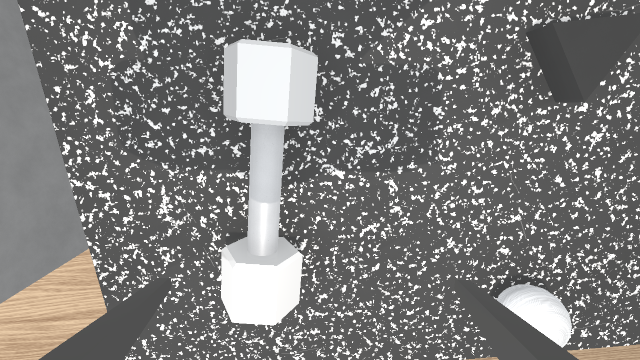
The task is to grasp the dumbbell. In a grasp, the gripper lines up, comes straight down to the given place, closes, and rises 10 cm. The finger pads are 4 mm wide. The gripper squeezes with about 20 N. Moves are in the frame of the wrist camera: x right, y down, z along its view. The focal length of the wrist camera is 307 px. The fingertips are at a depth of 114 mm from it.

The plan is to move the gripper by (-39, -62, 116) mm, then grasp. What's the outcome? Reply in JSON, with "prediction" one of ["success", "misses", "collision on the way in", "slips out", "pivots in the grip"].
{"prediction": "pivots in the grip"}

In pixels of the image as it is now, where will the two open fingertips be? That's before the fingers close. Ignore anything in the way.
(194, 146) and (335, 148)

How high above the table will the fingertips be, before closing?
26 mm
